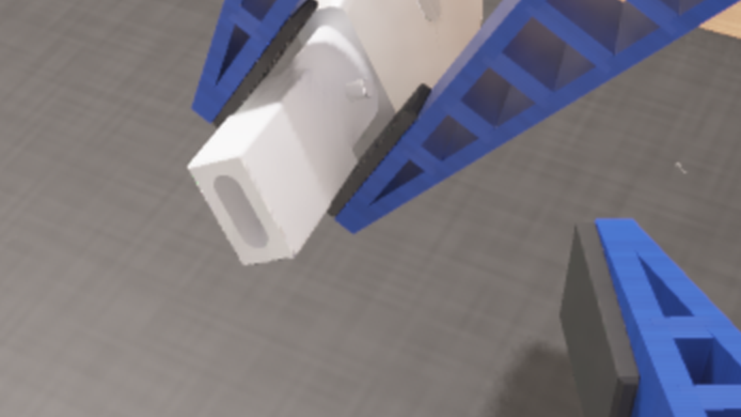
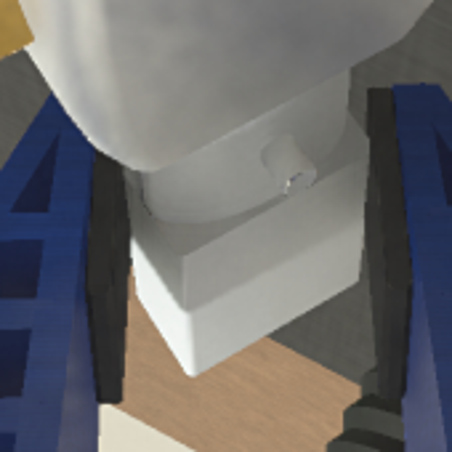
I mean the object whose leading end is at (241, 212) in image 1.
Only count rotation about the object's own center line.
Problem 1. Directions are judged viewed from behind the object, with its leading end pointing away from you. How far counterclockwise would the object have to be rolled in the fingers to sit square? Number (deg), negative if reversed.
-31
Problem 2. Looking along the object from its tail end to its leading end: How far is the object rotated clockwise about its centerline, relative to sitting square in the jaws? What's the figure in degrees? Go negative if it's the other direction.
-31
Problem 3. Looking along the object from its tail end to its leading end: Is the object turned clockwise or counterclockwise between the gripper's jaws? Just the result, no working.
Counterclockwise
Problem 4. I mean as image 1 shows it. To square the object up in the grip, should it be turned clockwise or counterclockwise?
Counterclockwise
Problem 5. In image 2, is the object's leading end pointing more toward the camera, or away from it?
Away
